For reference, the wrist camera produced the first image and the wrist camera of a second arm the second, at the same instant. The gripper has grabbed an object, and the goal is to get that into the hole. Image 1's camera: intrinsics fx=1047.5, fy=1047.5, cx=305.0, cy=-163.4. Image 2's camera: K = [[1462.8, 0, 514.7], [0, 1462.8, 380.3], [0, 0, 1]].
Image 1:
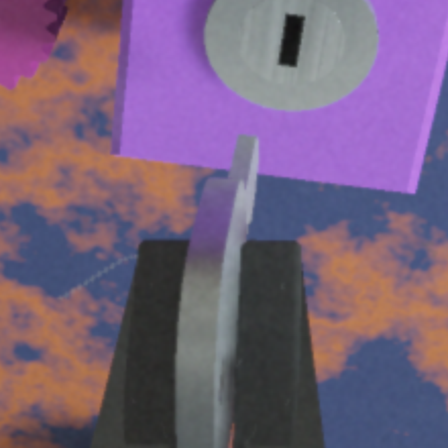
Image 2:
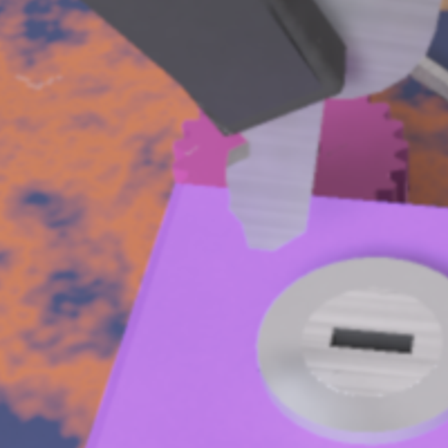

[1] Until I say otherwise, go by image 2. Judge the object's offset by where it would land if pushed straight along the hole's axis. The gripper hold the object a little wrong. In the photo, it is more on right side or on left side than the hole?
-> Left side

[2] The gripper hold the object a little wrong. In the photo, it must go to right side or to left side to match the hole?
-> Right side

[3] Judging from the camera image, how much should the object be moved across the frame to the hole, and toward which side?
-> 9 mm toward the right

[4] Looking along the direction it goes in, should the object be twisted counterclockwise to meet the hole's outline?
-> No.

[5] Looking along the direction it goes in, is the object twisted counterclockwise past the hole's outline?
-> Yes.

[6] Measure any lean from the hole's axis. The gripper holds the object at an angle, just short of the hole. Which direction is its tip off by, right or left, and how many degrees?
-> Left, 10 degrees

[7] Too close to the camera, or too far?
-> Too far.
